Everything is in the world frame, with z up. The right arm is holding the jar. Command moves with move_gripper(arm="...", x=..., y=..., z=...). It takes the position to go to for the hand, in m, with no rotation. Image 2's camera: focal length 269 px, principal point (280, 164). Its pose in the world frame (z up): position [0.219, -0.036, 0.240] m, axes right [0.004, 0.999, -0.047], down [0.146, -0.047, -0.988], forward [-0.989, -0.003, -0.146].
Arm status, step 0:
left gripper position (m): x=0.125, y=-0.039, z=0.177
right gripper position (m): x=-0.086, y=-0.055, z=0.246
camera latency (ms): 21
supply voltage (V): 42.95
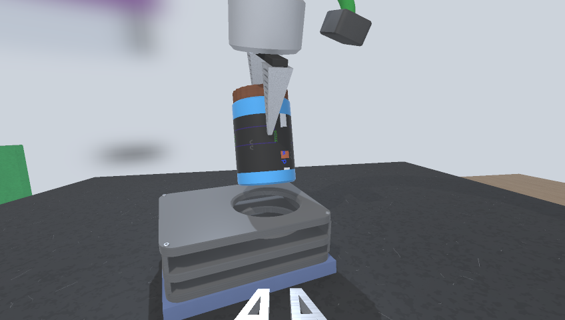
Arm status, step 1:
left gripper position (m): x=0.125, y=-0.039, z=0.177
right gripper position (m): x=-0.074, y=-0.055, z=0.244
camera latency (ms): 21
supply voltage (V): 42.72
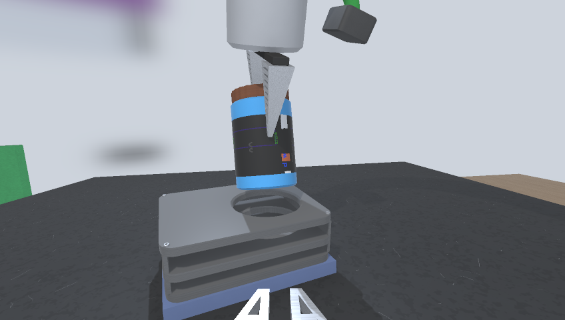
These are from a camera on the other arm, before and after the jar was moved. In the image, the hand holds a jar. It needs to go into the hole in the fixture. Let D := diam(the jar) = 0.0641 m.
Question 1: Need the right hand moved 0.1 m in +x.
move_gripper(arm="right", x=0.026, y=-0.055, z=0.244)
